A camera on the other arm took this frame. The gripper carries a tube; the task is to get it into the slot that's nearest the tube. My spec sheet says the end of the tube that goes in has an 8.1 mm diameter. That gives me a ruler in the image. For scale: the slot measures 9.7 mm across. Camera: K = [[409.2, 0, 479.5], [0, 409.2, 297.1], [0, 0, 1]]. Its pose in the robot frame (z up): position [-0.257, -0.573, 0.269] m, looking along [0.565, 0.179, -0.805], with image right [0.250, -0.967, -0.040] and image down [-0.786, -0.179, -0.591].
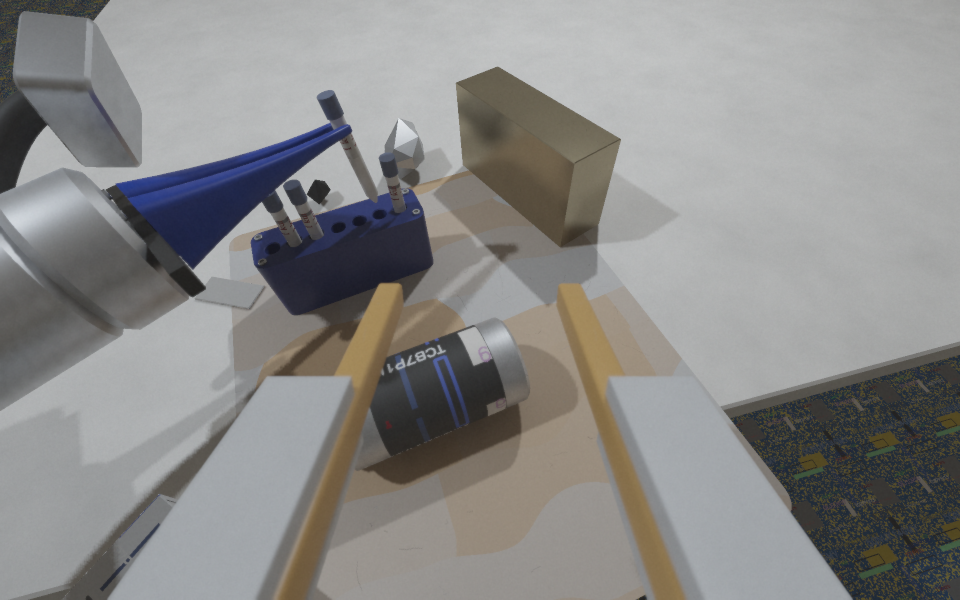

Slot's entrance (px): (379, 213)
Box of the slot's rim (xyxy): [372, 209, 386, 218]
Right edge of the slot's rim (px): (386, 212)
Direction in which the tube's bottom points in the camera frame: [0.17, 0.60, 0.78]
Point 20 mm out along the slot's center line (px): (372, 190)
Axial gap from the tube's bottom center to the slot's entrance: 10.3 mm
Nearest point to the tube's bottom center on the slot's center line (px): (375, 202)
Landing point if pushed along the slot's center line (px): (379, 213)
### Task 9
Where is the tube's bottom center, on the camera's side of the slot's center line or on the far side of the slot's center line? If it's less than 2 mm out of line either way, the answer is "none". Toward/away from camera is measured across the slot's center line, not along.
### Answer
none
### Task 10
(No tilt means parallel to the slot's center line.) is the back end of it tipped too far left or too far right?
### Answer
left
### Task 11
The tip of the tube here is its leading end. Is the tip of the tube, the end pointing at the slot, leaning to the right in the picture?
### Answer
Yes
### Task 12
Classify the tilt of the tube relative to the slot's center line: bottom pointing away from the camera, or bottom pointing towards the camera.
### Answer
Towards
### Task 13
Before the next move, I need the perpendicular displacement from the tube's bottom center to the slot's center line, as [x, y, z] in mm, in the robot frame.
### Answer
[-0.2, 0.1, 0.0]
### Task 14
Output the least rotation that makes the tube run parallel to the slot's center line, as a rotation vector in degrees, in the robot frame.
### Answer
[8, 1, 0]
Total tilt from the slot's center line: 8°
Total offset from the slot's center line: 0.2 mm
